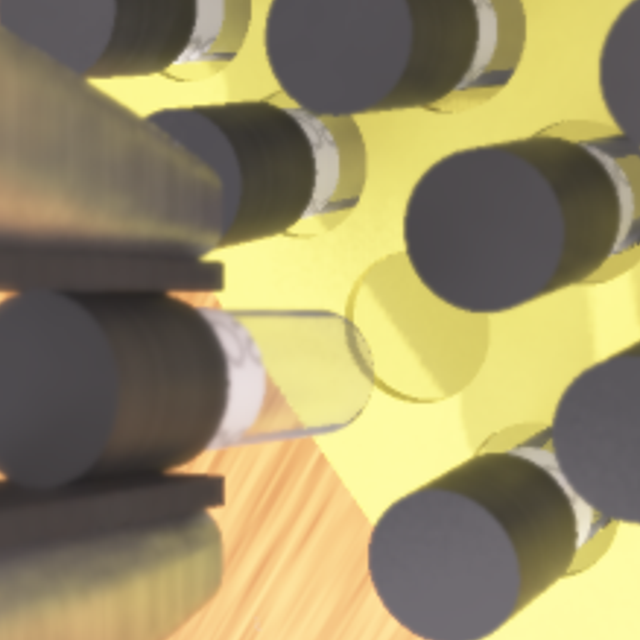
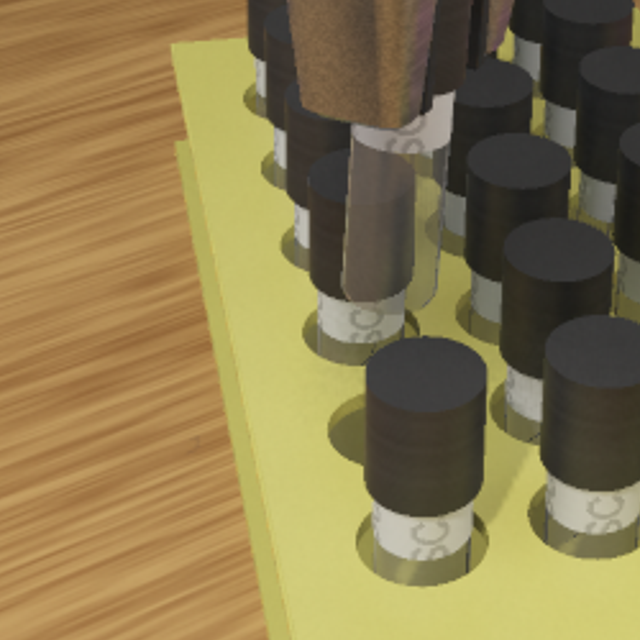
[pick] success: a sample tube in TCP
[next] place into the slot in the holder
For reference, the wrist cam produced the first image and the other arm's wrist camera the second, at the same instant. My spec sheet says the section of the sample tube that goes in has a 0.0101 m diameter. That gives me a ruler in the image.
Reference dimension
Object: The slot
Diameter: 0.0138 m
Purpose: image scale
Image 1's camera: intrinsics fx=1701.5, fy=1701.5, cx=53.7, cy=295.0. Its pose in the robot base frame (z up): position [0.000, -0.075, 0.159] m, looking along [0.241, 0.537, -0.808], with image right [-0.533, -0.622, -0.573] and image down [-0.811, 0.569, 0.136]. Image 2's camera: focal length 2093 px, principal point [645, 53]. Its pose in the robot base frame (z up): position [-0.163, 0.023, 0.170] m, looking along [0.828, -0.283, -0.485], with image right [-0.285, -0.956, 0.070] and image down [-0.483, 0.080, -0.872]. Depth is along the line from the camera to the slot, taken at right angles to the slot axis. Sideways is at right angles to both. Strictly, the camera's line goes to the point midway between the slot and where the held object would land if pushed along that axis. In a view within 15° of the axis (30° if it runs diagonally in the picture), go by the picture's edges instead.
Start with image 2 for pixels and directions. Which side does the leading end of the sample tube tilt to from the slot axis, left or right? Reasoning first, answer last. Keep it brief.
Leading end at [388, 293]
10 mm back along its center line: [395, 209]
If it were straight, that would be at [389, 215]
The difference has a component of 5.3 px right
At about 9.64 px/mm, that's 5.3 / 9.64 = 0.5 mm
Its back end leans asin(0.5 / 10) = 3° that way, so its leading end points left
Answer: Left
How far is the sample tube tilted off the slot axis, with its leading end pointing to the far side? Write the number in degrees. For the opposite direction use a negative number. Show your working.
If it were straight, the sample tube would be seen about 54° from end-on
It's seen about 62° from end-on
Its back end leans 62 - 54 = 8° to the far side, so its leading end points to the near side
Answer: -8
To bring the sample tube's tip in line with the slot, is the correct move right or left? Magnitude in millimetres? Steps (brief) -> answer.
Leading end at [388, 293], slot at [389, 428]
Gap along the axis ≈ 18.8 mm
Pushed straight in, it lands at [387, 432]
Its miss has a component of 2.7 px left
Scale that way ≈ 9.08 px/mm
Offset = 2.7 / 9.08 = 0.3 mm
Answer: Right, 0.3 mm
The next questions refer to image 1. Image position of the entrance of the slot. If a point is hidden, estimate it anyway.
[415, 327]
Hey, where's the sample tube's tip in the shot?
[321, 371]
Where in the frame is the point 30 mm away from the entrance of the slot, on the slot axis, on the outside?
[253, 388]
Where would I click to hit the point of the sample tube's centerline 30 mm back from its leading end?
[113, 384]
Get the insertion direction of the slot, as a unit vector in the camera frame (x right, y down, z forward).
[0.57, -0.14, 0.81]
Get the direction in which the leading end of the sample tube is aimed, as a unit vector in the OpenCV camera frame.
[0.58, 0.01, 0.81]
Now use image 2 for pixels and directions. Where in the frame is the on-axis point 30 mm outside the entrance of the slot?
[392, 202]
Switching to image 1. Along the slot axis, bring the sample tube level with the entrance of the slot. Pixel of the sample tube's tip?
[415, 335]
